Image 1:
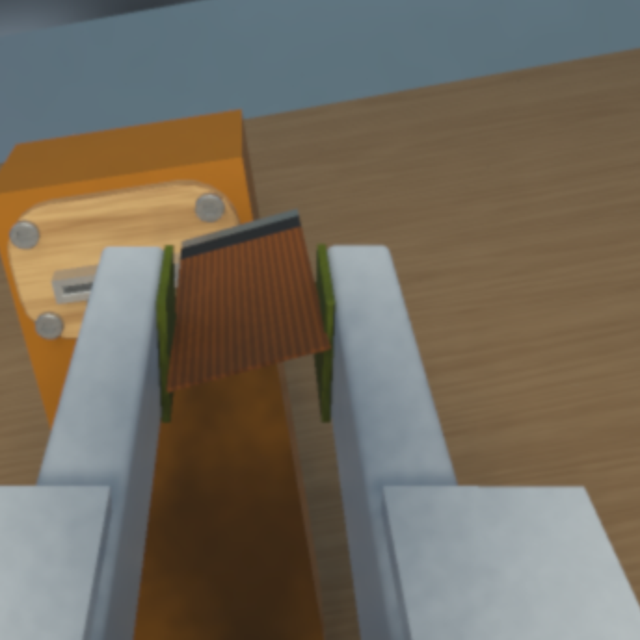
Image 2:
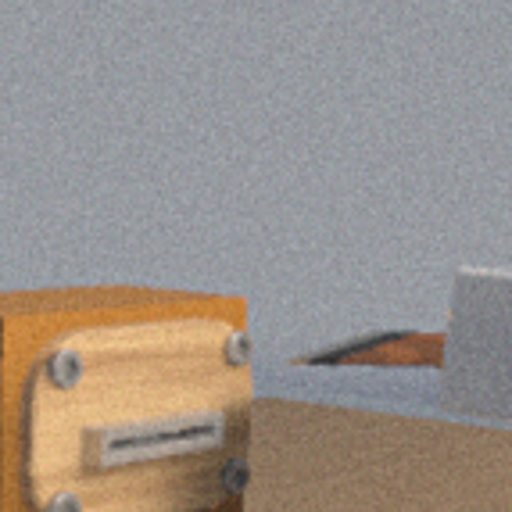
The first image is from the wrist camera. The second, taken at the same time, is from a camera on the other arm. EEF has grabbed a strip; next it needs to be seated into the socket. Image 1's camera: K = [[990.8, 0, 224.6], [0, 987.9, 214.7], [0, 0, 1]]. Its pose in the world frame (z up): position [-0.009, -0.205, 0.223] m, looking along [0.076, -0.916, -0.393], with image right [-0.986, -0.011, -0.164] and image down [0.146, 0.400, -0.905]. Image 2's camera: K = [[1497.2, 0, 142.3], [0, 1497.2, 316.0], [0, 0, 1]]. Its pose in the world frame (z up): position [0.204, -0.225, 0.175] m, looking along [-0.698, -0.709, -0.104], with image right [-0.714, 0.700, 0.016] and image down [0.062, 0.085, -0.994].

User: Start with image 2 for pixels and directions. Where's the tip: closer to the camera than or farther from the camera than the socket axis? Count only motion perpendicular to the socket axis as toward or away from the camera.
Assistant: farther
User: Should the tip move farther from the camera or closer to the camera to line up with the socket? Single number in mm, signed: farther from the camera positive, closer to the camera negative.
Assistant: -25.2
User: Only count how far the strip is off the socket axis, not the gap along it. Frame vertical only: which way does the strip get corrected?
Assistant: Toward the bottom
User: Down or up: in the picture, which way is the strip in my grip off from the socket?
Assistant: up
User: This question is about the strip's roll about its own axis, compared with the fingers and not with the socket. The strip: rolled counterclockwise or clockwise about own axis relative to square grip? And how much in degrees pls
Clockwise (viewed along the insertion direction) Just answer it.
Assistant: 16° counterclockwise
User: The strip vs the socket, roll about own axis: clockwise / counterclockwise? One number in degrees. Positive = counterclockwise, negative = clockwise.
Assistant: 7
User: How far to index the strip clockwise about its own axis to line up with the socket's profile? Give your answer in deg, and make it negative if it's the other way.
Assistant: 7
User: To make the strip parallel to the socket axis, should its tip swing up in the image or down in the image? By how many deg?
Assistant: 5° up
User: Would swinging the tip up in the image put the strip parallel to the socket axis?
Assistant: yes
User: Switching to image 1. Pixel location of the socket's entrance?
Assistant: (118, 283)
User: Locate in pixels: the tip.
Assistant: (239, 227)
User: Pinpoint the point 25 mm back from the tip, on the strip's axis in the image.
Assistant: (242, 274)
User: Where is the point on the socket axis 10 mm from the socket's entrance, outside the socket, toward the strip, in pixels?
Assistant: (112, 306)
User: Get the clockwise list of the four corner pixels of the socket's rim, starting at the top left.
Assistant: (61, 287), (173, 271), (175, 279), (63, 295)
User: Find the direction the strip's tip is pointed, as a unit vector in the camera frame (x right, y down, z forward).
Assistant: [-0.01, -0.32, 0.95]
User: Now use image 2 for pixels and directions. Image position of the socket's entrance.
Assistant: (165, 438)
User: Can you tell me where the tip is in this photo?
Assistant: (330, 347)
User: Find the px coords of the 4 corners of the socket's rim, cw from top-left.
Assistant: (111, 442), (216, 424), (216, 435), (110, 453)
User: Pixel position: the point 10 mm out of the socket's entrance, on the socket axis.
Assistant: (210, 447)
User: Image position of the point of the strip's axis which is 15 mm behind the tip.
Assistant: (404, 348)
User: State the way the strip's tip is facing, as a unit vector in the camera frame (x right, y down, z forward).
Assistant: [-0.72, 0.00, 0.69]
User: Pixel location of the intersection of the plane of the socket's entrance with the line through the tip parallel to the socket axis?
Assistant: (281, 341)
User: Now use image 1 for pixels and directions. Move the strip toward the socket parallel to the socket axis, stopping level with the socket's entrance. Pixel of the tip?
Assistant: (239, 205)
